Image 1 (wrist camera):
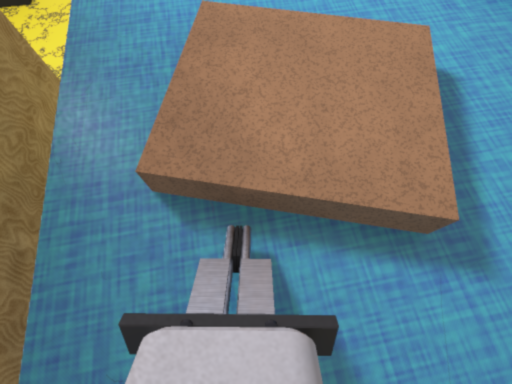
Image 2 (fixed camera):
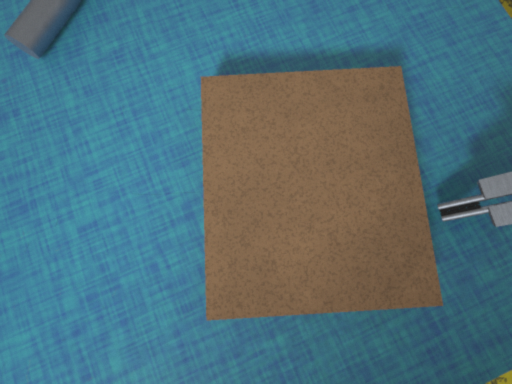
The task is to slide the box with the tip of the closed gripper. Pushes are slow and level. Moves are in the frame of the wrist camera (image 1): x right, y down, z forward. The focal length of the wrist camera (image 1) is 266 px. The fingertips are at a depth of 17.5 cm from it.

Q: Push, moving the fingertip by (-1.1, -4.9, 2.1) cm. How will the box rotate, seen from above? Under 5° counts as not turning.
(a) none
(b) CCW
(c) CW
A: c

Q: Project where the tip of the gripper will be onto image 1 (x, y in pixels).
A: (225, 163)

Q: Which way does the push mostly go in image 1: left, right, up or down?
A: up

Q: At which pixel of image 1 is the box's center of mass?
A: (300, 102)

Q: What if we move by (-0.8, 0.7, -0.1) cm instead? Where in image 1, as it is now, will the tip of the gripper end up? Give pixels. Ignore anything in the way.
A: (226, 244)

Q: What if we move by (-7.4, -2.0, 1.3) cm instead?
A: (136, 203)
